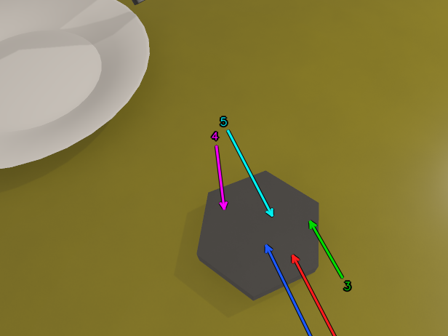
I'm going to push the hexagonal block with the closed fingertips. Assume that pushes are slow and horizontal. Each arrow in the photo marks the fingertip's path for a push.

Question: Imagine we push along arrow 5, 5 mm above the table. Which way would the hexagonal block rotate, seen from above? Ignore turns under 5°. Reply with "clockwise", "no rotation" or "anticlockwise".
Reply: clockwise
